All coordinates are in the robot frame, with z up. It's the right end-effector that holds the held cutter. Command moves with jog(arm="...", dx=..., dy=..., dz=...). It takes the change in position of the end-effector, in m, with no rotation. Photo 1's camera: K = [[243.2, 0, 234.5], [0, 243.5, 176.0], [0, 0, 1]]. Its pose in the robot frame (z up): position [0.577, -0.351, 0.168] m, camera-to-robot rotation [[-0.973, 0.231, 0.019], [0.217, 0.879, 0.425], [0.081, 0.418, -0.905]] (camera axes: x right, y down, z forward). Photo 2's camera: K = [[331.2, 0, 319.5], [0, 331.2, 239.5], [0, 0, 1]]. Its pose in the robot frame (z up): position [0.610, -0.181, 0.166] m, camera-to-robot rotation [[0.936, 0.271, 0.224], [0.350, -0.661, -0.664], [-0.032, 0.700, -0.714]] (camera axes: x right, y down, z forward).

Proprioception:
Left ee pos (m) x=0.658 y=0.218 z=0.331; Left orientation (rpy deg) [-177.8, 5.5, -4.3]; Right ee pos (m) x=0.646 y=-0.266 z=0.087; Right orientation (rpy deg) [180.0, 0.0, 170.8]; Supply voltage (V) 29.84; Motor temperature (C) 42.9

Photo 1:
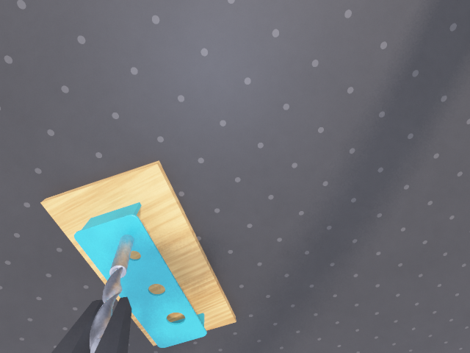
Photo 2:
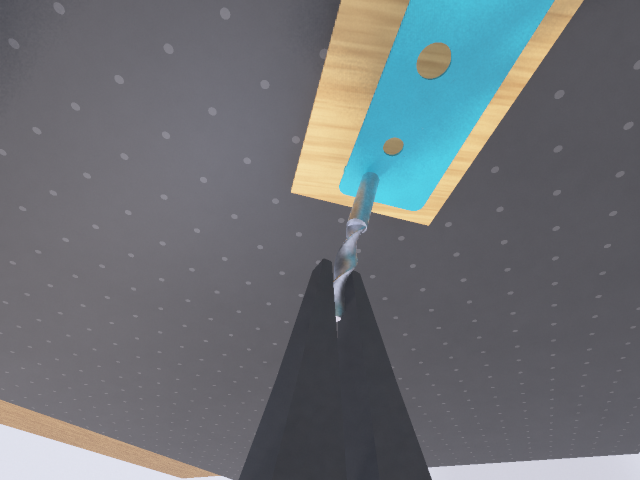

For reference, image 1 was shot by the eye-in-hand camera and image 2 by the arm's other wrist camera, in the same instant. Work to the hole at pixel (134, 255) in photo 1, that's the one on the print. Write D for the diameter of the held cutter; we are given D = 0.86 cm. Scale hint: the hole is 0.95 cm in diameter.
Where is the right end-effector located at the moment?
x=0.646 y=-0.266 z=0.087

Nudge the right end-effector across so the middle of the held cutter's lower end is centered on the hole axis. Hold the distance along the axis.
jog(arm="right", dx=0.003, dy=0.017, dz=0.000)

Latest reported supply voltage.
29.84 V

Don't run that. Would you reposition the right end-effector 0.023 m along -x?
jog(arm="right", dx=-0.023, dy=0.000, dz=0.000)
